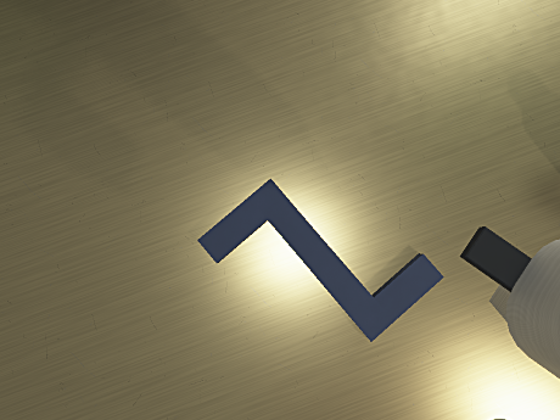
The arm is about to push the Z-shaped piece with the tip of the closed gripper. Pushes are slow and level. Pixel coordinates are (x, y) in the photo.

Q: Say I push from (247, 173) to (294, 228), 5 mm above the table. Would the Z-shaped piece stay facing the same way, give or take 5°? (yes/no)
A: yes
